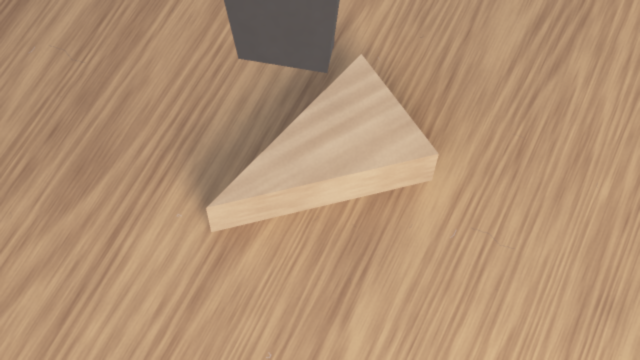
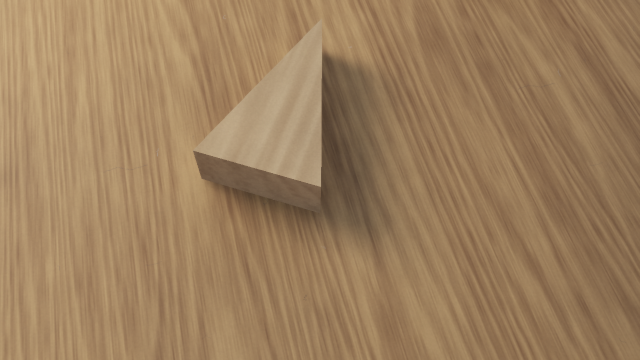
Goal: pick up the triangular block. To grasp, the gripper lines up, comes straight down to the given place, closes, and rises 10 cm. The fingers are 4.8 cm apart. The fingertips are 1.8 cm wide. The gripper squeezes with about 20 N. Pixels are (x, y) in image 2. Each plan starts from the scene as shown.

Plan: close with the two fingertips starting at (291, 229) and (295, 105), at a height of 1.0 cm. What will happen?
A finger hits the triangular block on the way in.

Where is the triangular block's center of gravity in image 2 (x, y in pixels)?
(281, 128)

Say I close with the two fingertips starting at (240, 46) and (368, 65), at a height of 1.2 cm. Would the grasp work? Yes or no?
Yes
